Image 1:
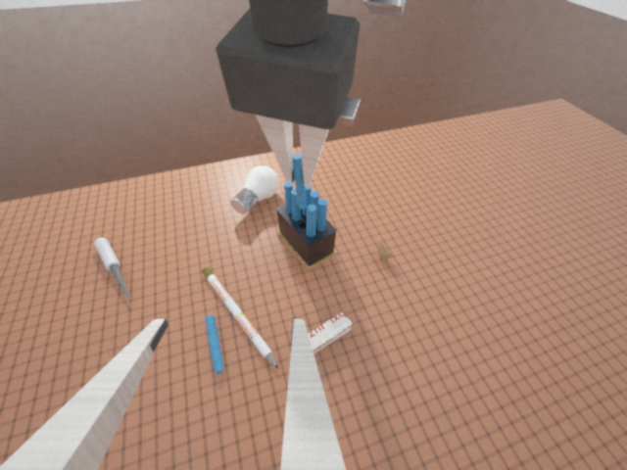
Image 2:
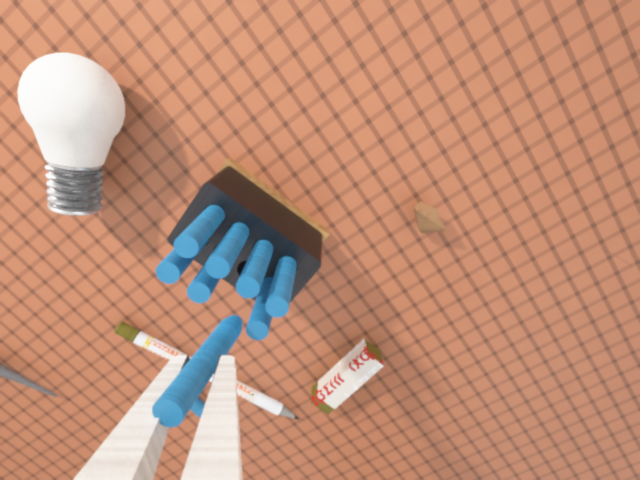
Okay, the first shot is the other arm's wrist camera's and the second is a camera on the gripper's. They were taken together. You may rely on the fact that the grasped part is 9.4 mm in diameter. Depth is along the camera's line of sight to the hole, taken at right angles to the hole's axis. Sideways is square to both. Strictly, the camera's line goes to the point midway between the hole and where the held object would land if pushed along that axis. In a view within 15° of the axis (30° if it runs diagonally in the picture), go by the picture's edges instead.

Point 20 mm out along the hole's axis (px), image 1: [303, 212]
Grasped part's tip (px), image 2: [235, 321]

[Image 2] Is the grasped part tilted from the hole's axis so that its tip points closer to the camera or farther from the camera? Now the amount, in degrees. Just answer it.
Farther, 3 deg

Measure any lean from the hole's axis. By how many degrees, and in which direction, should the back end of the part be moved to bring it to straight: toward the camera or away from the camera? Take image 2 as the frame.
3°, away from the camera
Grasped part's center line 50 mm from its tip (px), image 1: [297, 162]
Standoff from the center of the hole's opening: 35.3 mm
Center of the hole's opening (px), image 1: [303, 225]
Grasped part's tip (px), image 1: [302, 207]
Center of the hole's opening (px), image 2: [247, 270]

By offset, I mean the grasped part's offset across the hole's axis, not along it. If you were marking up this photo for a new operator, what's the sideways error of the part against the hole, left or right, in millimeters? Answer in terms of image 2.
Right, 4.1 mm

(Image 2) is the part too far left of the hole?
no

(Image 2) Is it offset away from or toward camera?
Away

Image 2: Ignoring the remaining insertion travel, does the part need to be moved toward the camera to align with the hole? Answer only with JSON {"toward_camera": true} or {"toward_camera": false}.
{"toward_camera": true}
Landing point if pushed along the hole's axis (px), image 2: [250, 282]
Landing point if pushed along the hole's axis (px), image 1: [303, 229]
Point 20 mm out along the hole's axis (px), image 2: [238, 289]

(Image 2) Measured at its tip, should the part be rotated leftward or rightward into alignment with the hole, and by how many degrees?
Leftward, 8°
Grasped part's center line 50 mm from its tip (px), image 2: [177, 399]

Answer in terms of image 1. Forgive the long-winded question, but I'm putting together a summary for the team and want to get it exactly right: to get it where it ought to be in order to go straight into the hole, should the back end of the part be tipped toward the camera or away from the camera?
Toward

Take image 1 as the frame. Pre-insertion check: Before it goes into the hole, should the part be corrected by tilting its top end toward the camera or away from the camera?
Its top end should be tilted 8° toward the camera.

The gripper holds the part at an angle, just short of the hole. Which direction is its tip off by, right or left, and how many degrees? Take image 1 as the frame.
Right, 4 degrees

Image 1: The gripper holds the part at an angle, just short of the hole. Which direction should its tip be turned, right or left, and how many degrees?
Left, 4 degrees
